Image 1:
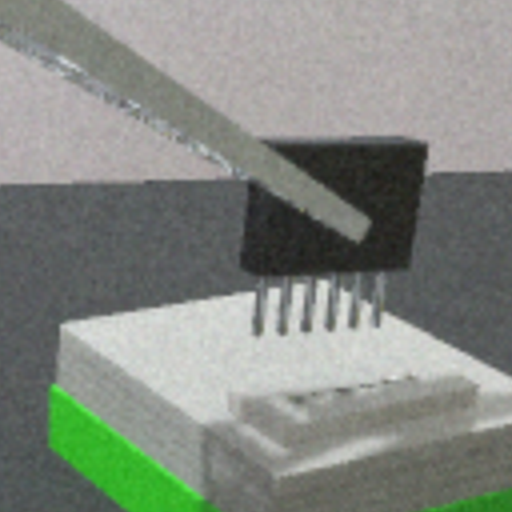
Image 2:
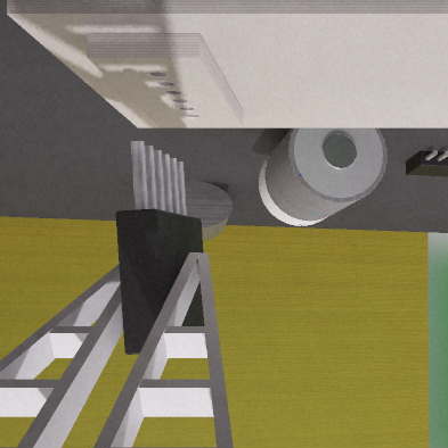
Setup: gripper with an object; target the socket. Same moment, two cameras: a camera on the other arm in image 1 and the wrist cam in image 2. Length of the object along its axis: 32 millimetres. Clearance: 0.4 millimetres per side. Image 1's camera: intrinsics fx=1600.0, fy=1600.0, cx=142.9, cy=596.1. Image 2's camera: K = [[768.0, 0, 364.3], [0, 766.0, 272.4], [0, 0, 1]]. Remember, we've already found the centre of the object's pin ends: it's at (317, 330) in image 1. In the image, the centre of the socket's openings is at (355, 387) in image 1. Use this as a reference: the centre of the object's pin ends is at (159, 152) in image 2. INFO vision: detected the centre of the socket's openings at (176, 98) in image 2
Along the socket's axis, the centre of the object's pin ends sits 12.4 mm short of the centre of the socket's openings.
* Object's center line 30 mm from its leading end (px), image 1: (342, 152)
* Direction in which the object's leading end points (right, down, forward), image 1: [-0.09, 0.90, 0.42]
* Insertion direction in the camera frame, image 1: [-0.04, 0.86, 0.50]
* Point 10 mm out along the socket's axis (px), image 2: (175, 152)
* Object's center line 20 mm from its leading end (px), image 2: (167, 271)
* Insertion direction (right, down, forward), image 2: [0.00, -1.00, 0.07]
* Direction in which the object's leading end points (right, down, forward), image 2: [-0.06, -1.00, -0.02]
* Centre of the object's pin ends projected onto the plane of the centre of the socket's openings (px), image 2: (160, 80)
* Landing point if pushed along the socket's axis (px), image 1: (310, 397)
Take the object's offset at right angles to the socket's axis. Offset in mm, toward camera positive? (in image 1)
6.5 mm
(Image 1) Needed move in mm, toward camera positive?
-6.5 mm
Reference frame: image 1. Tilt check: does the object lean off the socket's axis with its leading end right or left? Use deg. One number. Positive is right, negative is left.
-2
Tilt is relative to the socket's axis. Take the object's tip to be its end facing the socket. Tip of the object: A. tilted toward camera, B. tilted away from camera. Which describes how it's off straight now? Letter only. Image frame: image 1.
A
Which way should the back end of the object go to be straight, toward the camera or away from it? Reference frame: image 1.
Toward the camera, by 6°.
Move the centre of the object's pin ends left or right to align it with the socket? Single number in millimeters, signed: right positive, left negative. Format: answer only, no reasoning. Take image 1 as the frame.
+7.7
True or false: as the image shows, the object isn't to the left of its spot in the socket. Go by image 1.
False
